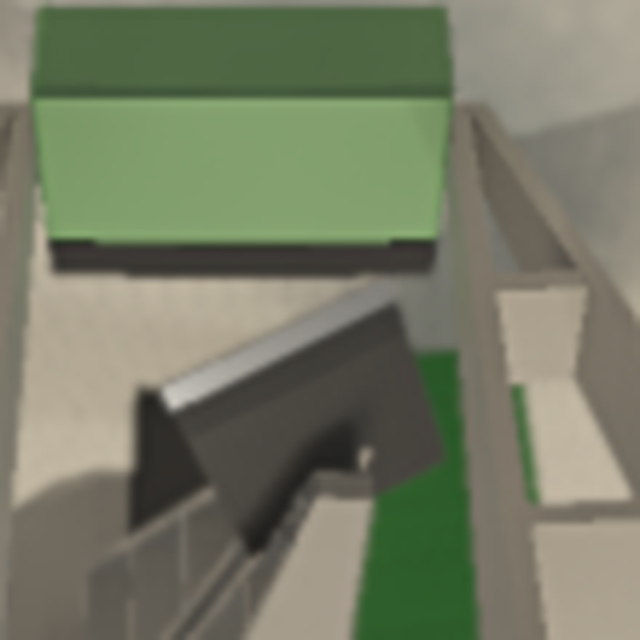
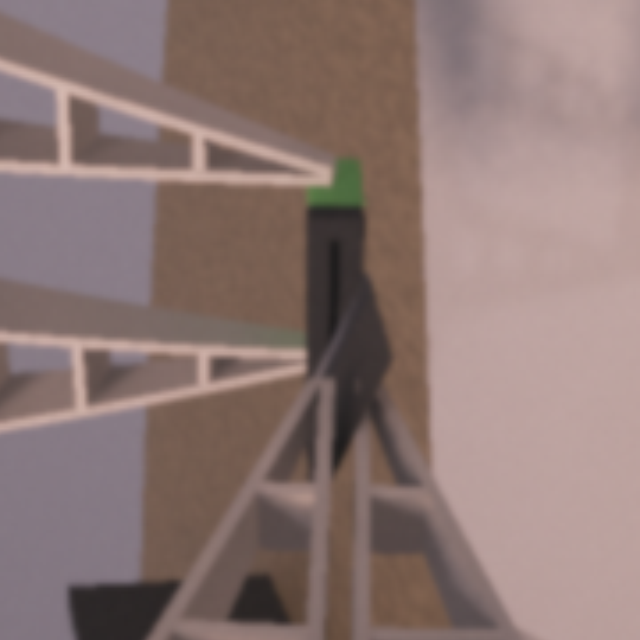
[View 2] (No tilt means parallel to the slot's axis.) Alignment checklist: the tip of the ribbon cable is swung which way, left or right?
left
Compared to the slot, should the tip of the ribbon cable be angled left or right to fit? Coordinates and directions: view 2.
Right.
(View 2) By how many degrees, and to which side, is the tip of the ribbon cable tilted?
2° to the left
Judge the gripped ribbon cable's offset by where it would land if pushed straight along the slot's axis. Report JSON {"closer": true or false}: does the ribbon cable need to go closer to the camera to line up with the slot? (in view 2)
{"closer": false}
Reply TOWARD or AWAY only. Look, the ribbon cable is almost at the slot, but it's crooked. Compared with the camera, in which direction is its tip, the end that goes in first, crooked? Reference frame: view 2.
AWAY
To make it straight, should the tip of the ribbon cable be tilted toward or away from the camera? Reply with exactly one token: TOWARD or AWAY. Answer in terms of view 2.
TOWARD
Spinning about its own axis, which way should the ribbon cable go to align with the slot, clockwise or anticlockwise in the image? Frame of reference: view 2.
It should go anticlockwise.
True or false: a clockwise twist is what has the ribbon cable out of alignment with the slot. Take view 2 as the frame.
True
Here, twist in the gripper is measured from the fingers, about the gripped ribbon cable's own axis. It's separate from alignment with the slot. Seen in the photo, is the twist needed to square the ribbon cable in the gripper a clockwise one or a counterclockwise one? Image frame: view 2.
It's a counterclockwise twist.
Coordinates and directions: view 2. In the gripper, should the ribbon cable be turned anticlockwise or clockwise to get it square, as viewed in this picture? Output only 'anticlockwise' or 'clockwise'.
anticlockwise
